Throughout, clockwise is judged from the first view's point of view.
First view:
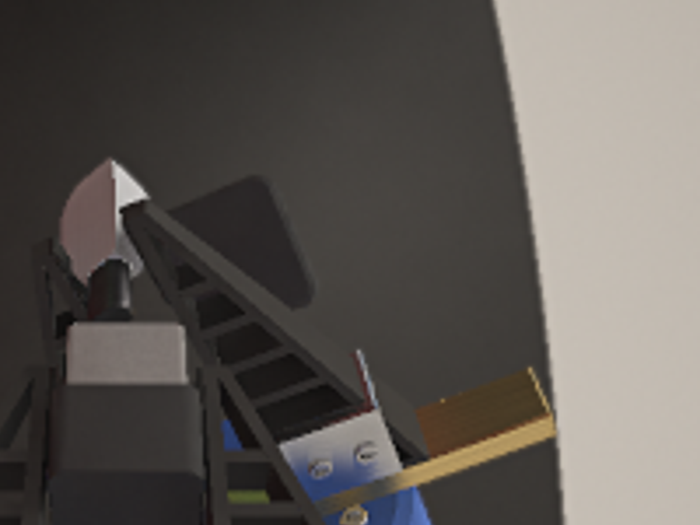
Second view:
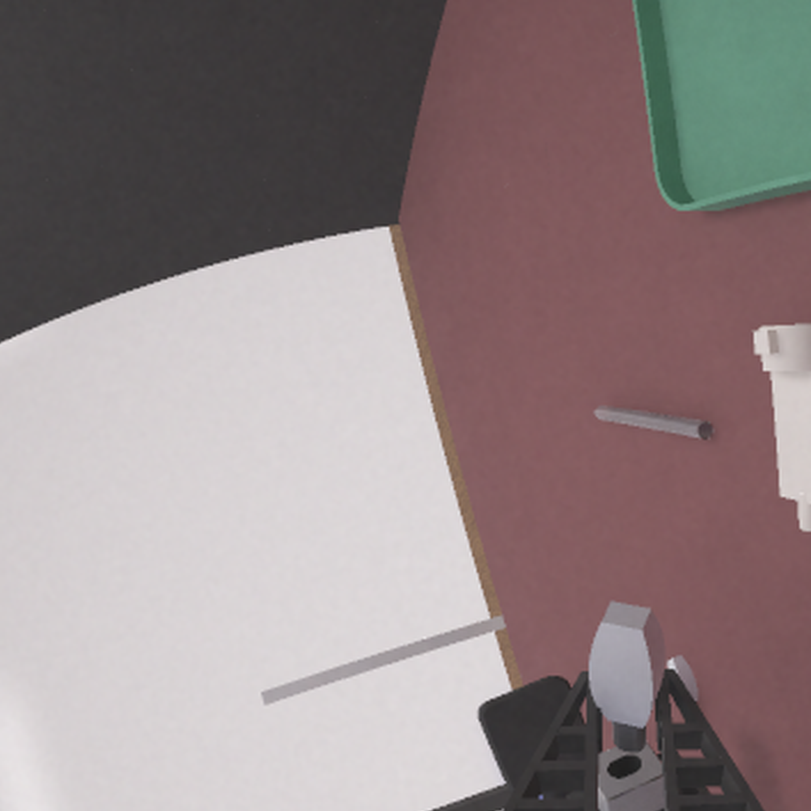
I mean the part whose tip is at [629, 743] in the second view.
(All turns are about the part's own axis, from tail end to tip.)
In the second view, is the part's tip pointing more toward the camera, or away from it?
Away

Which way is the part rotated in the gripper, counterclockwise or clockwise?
Counterclockwise

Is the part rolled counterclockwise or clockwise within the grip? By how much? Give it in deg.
Counterclockwise, 18°
